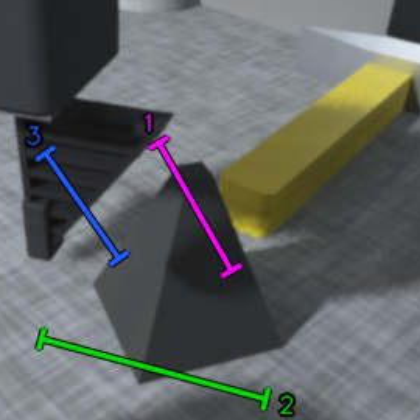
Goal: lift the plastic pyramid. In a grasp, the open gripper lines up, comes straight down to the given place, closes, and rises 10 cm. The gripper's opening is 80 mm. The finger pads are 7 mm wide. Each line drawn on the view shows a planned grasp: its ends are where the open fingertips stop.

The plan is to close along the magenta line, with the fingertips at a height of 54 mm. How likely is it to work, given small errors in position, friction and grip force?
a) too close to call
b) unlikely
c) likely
c
